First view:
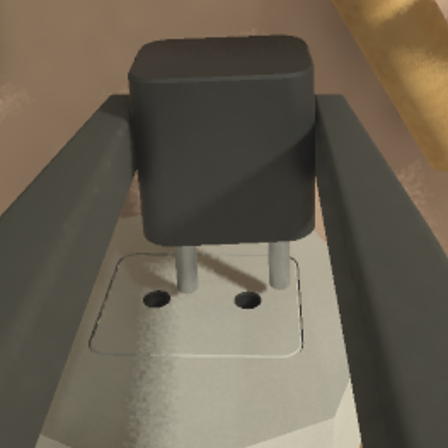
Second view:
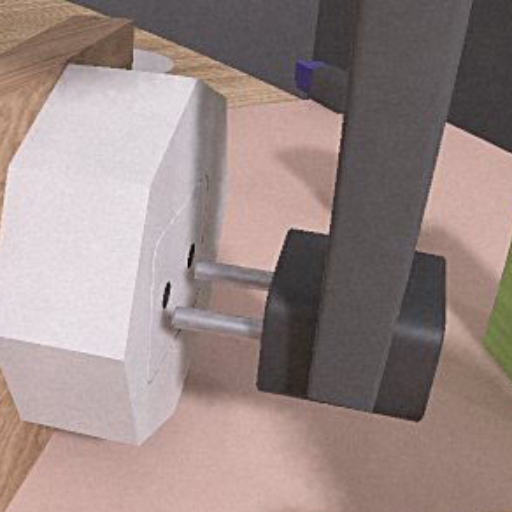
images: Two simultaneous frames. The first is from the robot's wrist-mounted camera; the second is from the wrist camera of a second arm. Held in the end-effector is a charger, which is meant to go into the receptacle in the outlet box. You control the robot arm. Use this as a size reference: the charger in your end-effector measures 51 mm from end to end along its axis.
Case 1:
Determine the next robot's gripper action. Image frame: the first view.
Twist the charger 3° clockwise, as seen from its tail end. Shift the charger 6.7 mm left and 0.5 mm away from the camera. Then guide it straight in.

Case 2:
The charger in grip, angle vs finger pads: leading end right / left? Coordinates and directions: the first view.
Right
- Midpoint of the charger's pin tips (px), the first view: (234, 286)
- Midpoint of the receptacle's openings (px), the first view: (202, 299)
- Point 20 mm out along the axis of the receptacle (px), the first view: (199, 215)
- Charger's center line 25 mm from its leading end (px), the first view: (228, 179)
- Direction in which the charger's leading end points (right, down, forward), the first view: [0.03, 0.95, 0.31]
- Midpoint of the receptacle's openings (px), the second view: (179, 274)
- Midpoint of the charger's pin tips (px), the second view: (185, 291)
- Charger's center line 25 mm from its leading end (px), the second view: (307, 312)
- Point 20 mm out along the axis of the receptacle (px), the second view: (272, 292)
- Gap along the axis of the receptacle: 3.2 mm
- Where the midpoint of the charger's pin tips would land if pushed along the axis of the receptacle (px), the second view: (170, 289)
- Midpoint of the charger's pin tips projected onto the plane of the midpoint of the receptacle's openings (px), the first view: (234, 299)

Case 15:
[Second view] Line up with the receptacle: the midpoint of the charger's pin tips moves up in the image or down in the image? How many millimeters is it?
3.3 mm up

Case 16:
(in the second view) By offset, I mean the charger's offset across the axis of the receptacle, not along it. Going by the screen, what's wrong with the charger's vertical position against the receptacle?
It's low
